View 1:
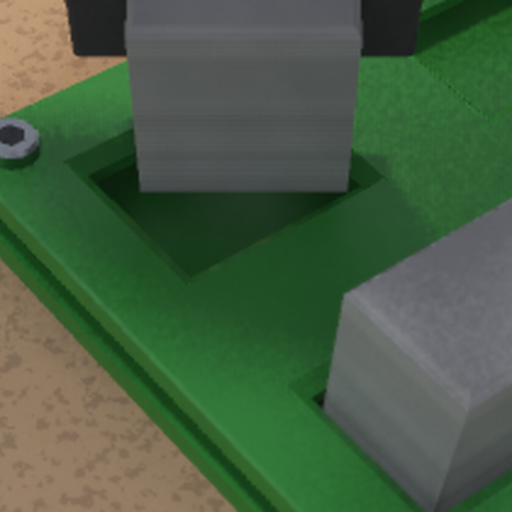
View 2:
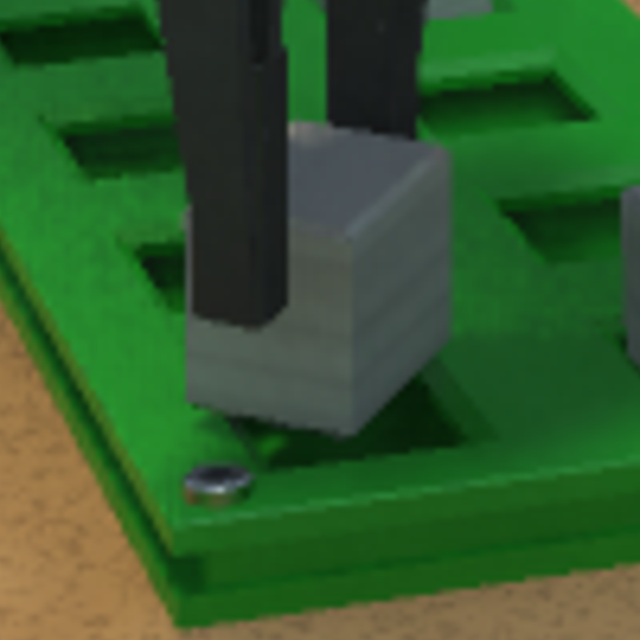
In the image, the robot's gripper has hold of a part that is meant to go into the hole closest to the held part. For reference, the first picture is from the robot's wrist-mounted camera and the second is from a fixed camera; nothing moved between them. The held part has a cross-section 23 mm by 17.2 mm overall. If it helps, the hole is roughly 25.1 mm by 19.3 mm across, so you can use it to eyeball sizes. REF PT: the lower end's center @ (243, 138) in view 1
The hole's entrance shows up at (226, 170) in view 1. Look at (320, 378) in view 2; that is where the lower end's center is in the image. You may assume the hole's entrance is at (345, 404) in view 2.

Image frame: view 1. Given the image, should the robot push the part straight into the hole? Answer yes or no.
No. Swing the part's top 4° to the right and 5° further from the camera, pivoting on its lower end. Twist it 39° anticlockwise, as seen from its top. Move the part 1.8 mm to the left and 3.6 mm nearer to the camera. Then push it straight in.
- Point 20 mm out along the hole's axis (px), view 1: (236, 2)
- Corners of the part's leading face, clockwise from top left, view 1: (153, 88), (334, 88), (338, 191), (149, 191)
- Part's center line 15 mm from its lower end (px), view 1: (243, 22)
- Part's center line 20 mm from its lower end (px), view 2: (319, 182)
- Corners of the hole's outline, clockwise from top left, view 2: (218, 374), (410, 348), (477, 435), (275, 463)
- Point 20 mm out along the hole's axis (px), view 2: (334, 200)
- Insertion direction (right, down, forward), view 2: [0.05, 0.99, 0.11]
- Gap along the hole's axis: 1.5 mm
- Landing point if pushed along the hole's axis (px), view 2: (321, 393)
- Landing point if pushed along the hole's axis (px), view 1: (242, 149)
